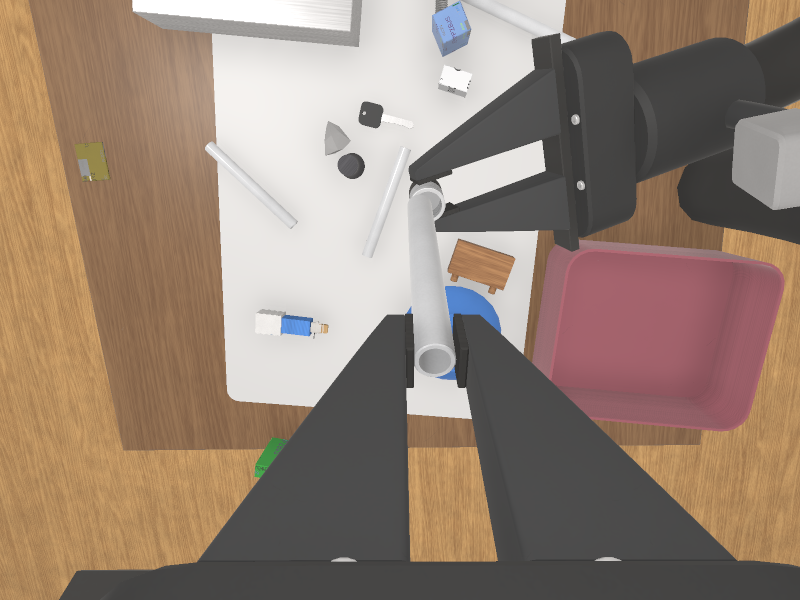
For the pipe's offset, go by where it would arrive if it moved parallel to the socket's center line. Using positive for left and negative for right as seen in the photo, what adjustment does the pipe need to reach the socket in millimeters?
-4.0 mm
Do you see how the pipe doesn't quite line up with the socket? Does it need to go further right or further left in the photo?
It needs to go further right.
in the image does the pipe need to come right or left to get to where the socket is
right
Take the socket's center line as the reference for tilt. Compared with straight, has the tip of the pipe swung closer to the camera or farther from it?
closer
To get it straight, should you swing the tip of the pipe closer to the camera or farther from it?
farther
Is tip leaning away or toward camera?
toward
